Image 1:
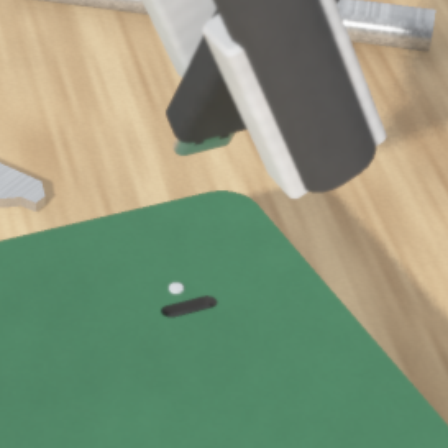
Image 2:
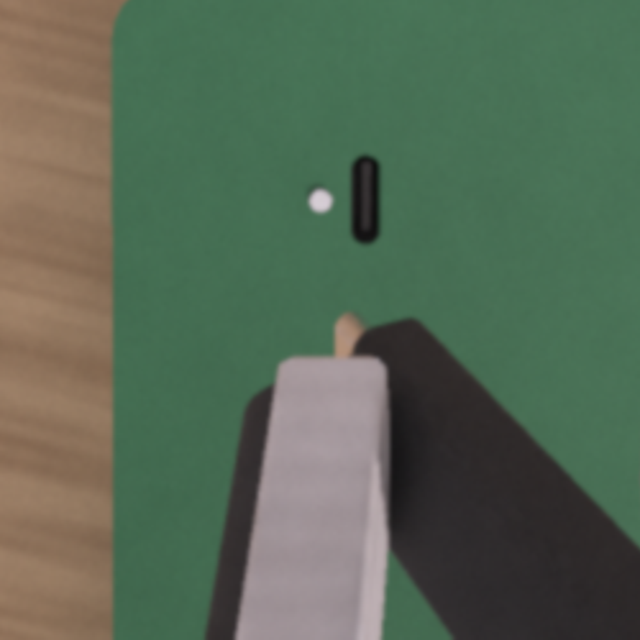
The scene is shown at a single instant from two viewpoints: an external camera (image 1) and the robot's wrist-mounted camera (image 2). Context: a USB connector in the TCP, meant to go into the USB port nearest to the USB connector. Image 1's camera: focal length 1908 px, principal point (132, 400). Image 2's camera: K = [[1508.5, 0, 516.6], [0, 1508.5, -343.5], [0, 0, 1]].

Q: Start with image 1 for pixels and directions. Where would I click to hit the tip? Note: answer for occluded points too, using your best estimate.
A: (201, 143)
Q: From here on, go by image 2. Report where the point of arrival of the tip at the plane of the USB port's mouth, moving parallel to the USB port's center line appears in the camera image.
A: (382, 212)
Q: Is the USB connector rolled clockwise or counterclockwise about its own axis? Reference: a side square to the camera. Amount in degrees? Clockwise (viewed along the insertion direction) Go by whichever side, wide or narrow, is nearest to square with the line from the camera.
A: 35° clockwise
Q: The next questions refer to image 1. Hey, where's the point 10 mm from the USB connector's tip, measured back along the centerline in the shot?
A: (222, 105)
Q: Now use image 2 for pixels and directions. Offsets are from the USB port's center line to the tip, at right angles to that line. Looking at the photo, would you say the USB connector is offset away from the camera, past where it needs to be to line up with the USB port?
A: Yes
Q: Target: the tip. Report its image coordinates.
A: (349, 363)
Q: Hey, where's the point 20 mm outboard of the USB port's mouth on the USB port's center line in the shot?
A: (341, 296)
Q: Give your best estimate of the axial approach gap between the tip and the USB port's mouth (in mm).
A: 28.5
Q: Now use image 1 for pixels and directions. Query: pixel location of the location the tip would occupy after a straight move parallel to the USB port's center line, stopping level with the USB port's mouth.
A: (186, 315)
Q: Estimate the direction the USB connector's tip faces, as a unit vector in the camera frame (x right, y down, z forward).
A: [-0.23, 0.36, 0.90]
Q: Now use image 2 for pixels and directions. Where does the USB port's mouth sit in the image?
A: (365, 199)
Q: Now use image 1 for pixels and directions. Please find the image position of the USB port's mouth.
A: (189, 306)
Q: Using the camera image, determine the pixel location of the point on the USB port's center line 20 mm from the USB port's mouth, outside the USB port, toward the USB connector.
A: (199, 189)
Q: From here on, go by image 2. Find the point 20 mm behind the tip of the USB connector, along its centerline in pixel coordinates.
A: (467, 506)
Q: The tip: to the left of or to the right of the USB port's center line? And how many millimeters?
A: 1.8 mm right
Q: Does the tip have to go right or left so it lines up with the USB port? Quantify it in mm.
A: 1.8 mm left
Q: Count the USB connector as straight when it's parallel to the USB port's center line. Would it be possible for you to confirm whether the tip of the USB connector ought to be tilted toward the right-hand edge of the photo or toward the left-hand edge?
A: It ought to be tilted toward the right-hand edge.
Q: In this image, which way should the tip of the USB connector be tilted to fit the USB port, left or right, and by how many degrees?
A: Right, 28 degrees
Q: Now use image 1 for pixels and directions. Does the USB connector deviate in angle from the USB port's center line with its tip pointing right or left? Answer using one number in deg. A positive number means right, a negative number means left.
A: -13
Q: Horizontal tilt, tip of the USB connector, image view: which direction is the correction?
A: Right
